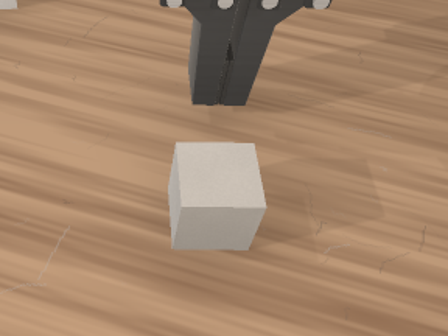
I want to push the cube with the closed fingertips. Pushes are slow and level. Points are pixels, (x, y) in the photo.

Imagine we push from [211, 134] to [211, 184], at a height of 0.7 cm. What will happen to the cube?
It slides along with almost no turn.
